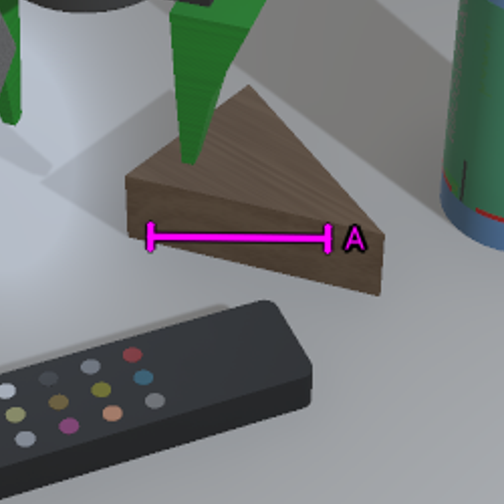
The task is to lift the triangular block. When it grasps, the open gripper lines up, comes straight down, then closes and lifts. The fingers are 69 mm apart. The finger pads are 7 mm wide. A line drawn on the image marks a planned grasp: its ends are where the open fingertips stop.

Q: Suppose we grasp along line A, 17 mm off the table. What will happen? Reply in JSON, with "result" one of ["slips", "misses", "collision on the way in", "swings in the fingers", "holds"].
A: {"result": "collision on the way in"}
